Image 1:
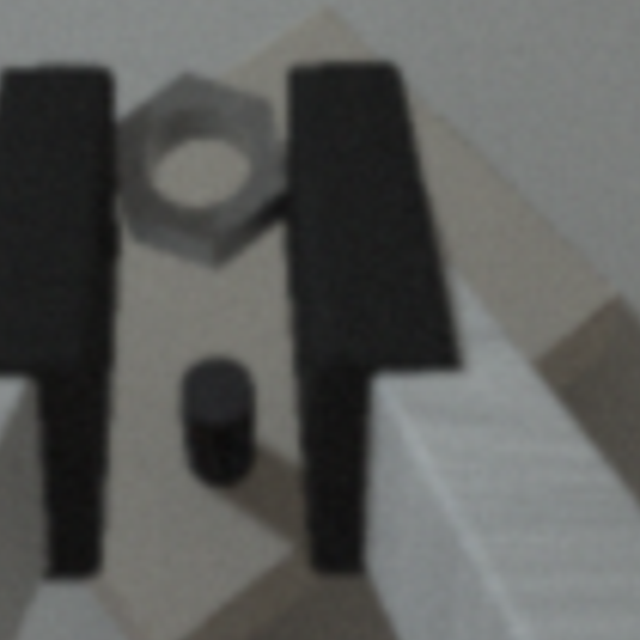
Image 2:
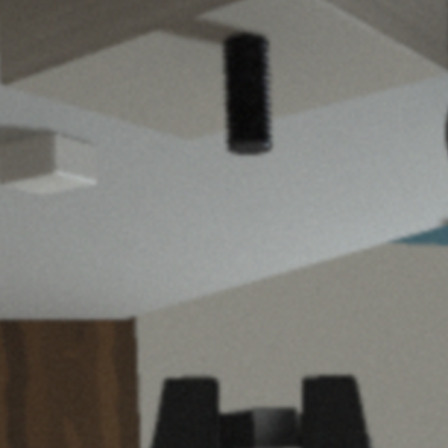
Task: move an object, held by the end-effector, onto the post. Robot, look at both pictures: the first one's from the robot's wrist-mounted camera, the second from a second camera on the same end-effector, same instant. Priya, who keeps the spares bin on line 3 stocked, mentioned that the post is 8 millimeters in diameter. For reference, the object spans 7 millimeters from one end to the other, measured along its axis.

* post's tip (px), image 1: (217, 389)
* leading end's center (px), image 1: (204, 187)
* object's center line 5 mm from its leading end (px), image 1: (199, 164)
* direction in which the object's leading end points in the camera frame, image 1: [0.06, 0.38, 0.92]
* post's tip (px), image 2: (249, 149)
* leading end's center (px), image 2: (259, 412)
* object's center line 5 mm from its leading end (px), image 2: (261, 442)
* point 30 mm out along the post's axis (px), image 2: (256, 329)
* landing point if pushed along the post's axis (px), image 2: (249, 147)
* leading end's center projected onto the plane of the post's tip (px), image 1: (217, 402)
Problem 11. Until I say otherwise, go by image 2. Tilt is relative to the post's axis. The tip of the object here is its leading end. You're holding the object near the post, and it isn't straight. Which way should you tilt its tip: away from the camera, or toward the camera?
toward
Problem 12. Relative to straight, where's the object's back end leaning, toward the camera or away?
It's leaning toward the camera.
